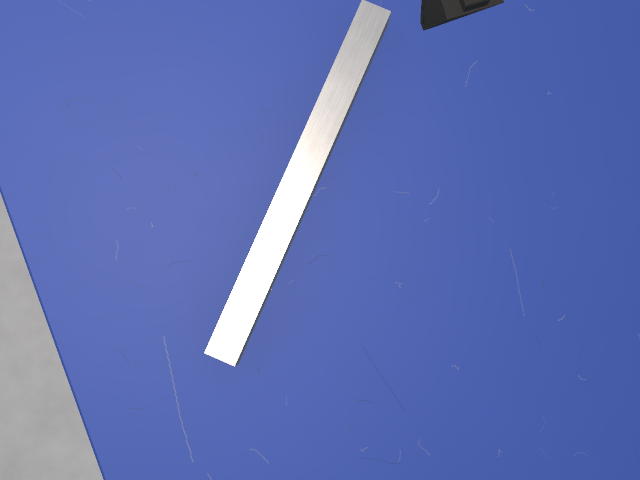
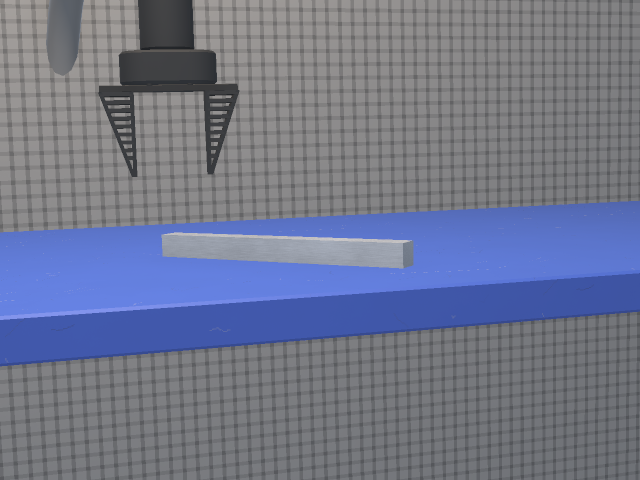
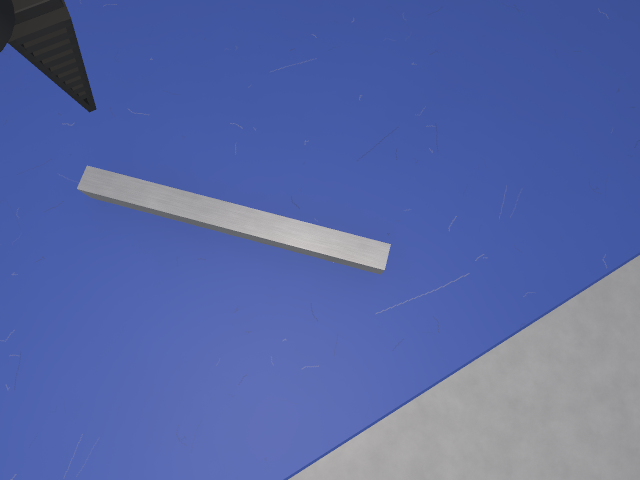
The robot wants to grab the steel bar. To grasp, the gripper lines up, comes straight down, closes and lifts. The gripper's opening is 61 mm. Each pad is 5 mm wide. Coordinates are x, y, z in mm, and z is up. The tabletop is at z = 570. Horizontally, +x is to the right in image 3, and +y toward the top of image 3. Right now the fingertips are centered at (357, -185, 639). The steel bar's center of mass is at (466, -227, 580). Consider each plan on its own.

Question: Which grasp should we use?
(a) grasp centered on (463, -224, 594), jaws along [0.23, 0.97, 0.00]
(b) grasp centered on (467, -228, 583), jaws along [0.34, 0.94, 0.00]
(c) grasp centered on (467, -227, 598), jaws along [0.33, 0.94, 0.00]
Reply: (b)

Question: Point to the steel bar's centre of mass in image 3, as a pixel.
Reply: (233, 219)

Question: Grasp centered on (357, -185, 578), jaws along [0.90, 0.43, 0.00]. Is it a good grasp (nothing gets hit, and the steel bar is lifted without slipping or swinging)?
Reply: No.

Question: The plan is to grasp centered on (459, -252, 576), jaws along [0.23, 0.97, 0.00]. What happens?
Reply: A finger hits the steel bar on the way in.

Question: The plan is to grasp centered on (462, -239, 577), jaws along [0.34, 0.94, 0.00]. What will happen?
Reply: It's held firmly, and lifts cleanly.
